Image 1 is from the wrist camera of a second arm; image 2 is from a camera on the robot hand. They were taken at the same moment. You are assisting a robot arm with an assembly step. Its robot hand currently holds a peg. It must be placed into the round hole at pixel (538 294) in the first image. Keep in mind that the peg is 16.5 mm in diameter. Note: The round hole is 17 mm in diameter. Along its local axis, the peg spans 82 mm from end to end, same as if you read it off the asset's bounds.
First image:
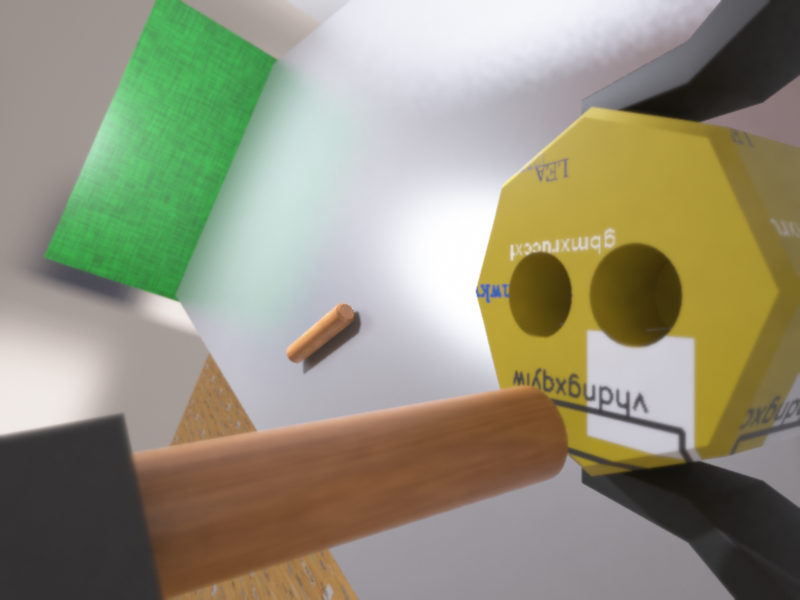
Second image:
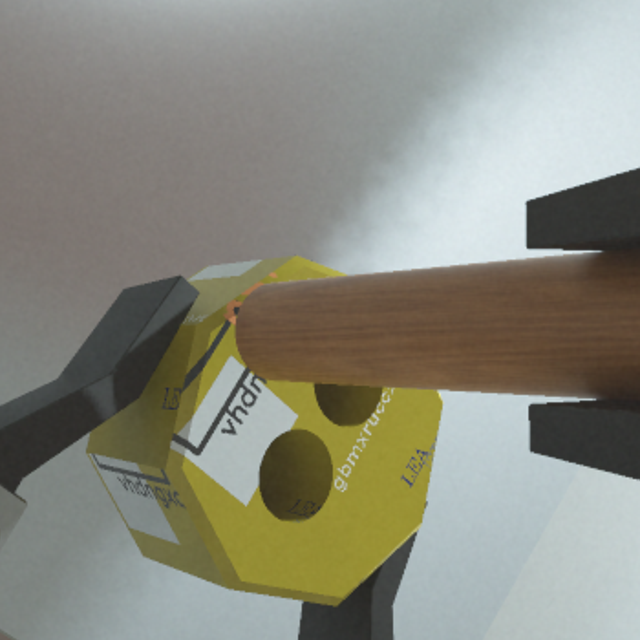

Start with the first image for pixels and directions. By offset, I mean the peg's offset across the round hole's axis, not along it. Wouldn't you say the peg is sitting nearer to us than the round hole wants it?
Yes

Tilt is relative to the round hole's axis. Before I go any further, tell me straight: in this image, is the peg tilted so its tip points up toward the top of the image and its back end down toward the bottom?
Yes

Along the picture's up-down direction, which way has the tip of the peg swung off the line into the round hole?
Upward

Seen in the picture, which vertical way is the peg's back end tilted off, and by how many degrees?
Down, 2°

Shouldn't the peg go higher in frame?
Yes

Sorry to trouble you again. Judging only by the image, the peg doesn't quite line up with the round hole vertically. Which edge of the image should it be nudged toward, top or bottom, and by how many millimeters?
Top, 24.9 mm

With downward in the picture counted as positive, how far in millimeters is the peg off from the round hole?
+24.9 mm
